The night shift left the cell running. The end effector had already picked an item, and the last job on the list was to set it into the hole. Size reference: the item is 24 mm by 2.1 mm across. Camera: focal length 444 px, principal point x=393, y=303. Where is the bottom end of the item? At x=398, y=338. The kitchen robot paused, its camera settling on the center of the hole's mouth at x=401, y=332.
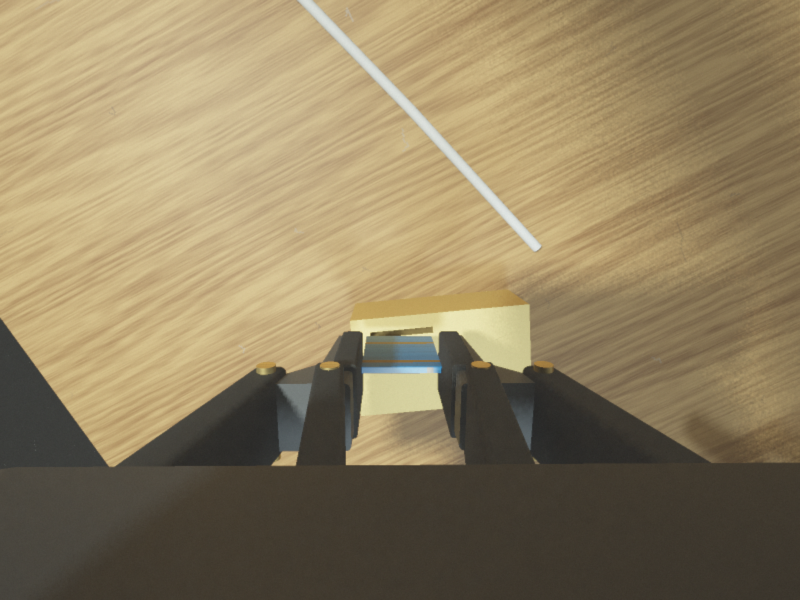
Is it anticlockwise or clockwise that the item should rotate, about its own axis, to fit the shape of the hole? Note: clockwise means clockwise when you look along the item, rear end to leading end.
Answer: anticlockwise

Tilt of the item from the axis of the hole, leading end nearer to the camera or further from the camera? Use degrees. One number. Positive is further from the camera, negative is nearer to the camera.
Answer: 0

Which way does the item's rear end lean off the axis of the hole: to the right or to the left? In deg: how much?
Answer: 0°
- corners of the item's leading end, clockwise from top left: x=366, y=336, x=431, y=335, x=431, y=341, x=366, y=341
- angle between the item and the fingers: 0°
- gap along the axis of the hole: 0.0074 m
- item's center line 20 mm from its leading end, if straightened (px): x=400, y=356
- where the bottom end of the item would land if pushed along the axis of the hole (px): x=398, y=333
